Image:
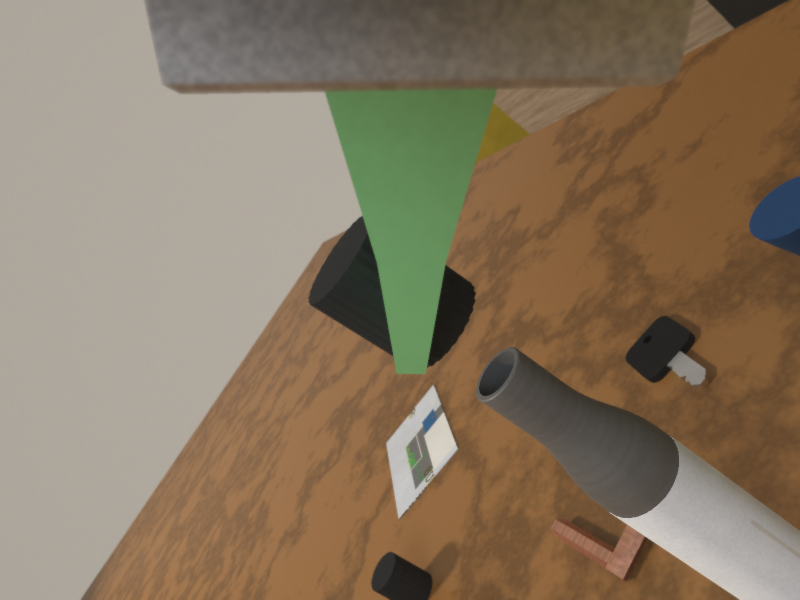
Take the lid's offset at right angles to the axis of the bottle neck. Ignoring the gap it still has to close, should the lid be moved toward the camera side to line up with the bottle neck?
No

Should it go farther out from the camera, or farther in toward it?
Farther out from the camera, 1.7 mm.

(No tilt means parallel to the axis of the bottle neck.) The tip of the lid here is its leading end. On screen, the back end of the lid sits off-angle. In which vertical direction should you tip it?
Up

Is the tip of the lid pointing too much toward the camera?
No

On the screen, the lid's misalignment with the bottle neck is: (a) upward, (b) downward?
(a) upward
